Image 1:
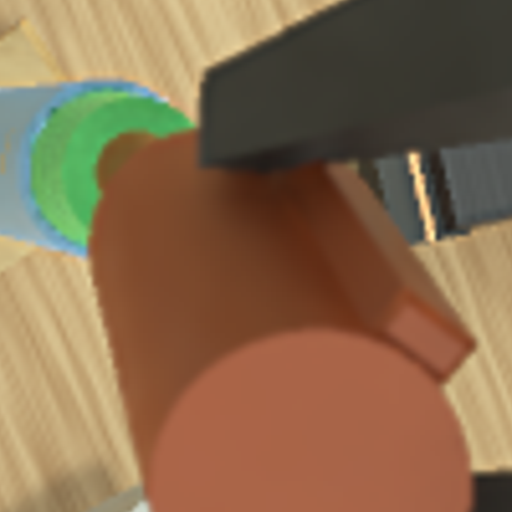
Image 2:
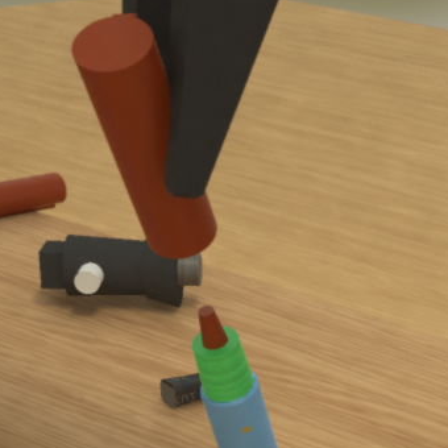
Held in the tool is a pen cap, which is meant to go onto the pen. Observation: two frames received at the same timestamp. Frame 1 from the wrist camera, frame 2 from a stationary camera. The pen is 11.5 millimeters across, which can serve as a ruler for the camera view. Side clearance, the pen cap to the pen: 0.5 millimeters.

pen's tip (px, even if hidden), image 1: [157, 174]
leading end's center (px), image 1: [207, 245]
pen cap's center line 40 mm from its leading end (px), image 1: [285, 429]
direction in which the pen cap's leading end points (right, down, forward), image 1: [-0.02, -0.32, 0.95]
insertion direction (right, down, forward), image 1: [-0.11, -0.15, 0.98]
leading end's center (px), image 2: [182, 233]
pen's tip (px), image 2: [205, 310]
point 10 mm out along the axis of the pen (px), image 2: [194, 274]
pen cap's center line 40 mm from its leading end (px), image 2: [127, 84]
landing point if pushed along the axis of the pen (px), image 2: [209, 321]
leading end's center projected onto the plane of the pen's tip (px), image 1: [143, 233]
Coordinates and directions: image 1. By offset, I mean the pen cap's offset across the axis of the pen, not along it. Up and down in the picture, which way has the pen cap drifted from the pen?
Down
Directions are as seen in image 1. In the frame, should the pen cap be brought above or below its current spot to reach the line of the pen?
Above
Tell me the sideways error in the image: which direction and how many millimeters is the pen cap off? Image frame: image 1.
Left, 0.9 mm
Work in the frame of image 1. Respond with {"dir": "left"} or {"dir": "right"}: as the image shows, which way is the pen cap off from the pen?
{"dir": "left"}
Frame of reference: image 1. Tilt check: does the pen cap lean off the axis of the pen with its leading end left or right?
right
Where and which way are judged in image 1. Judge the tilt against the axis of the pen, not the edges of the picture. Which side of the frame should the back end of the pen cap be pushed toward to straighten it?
Right
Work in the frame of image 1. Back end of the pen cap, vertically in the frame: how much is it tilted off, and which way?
10°, down
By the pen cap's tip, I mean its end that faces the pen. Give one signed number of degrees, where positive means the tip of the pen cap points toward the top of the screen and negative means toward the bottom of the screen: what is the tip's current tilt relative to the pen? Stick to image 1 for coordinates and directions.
10
